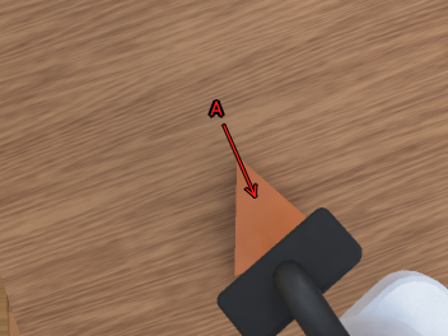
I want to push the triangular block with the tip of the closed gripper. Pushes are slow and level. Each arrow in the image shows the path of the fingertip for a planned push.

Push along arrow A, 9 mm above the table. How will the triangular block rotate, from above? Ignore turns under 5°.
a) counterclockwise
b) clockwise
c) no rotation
c
